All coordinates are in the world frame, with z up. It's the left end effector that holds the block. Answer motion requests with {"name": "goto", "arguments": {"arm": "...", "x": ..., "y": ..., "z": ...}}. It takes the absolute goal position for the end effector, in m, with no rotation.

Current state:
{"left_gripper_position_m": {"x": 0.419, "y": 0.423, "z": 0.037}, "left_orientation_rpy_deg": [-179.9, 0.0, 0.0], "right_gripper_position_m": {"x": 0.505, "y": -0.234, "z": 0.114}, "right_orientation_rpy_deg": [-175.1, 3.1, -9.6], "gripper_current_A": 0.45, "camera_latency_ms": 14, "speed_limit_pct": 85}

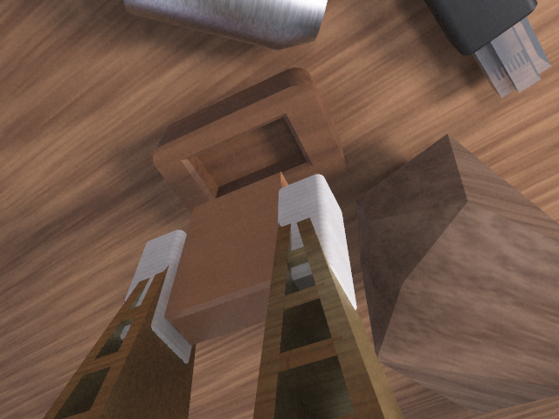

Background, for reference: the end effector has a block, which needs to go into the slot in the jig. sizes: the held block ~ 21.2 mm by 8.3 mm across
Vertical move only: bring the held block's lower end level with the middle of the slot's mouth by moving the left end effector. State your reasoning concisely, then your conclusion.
Now at {"x": 0.419, "y": 0.423, "z": 0.037}
Move by {"x": 0.000, "y": 0.000, "z": -0.015}
x: 0.419 + 0.000 = 0.419
y: 0.423 + 0.000 = 0.423
z: 0.037 - 0.015 = 0.022
Answer: {"name": "goto", "arguments": {"arm": "left", "x": 0.419, "y": 0.423, "z": 0.022}}
